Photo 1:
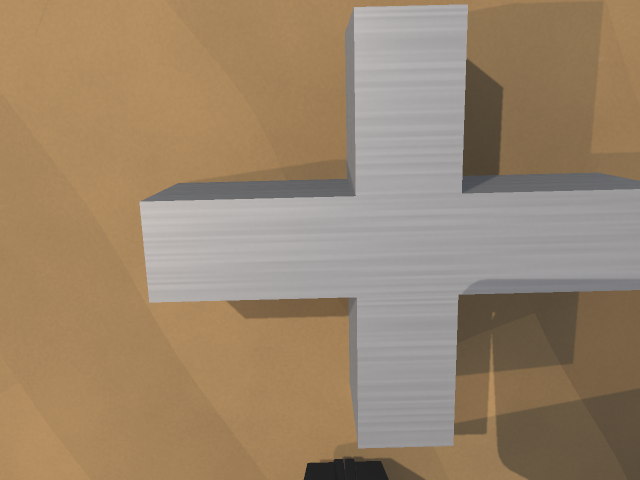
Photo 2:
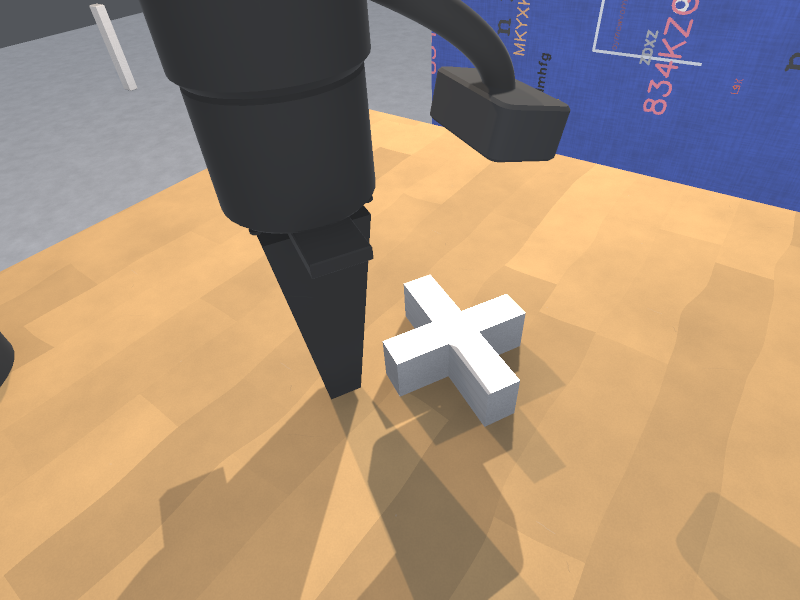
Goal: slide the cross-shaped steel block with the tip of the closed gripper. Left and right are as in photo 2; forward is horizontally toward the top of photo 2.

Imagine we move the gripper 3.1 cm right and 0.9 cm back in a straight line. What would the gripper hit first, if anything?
The cross-shaped steel block
